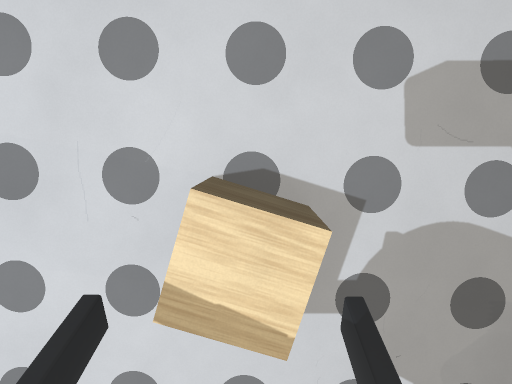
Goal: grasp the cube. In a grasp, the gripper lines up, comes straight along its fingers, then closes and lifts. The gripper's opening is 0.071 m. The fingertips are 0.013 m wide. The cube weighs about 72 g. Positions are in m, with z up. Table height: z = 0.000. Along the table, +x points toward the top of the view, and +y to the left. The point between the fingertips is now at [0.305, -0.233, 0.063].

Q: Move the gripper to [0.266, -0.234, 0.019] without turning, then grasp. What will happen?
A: The fingers miss it, and close on air.

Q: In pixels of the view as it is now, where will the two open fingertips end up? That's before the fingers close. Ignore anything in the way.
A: [159, 340] and [315, 341]

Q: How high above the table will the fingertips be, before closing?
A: 0.019 m
